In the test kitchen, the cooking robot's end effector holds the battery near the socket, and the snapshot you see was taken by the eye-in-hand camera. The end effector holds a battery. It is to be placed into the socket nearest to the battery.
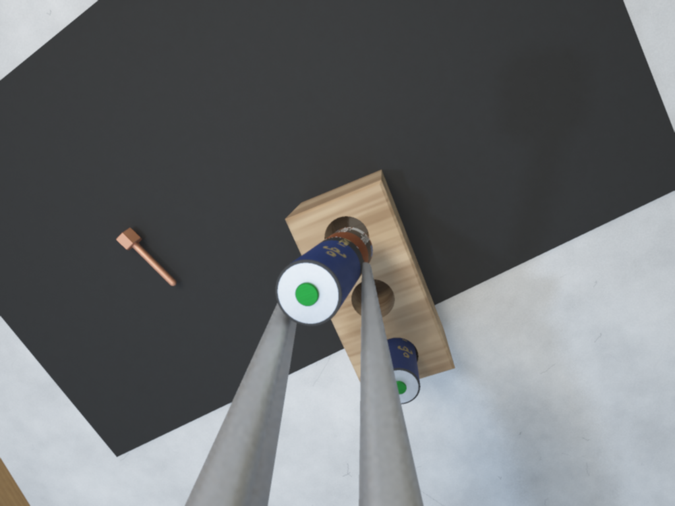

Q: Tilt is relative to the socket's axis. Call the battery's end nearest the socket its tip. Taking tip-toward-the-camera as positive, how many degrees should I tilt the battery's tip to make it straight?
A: 4 degrees

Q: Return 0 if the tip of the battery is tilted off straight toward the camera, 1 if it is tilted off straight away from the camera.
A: 1

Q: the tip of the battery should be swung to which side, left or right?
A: left

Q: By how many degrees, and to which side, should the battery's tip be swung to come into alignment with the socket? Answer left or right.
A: 8 degrees, left

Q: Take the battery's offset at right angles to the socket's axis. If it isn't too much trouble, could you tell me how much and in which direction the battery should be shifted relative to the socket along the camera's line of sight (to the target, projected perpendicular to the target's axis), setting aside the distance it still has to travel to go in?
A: 3 mm away from the camera

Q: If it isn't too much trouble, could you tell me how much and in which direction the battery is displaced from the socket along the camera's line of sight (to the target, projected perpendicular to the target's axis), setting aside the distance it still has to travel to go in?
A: 3 mm toward the camera

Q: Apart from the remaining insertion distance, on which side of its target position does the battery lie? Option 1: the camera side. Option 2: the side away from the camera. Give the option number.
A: 1

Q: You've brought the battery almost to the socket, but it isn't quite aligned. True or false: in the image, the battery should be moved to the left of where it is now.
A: True

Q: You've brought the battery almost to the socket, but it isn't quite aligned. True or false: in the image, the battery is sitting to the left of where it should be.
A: False
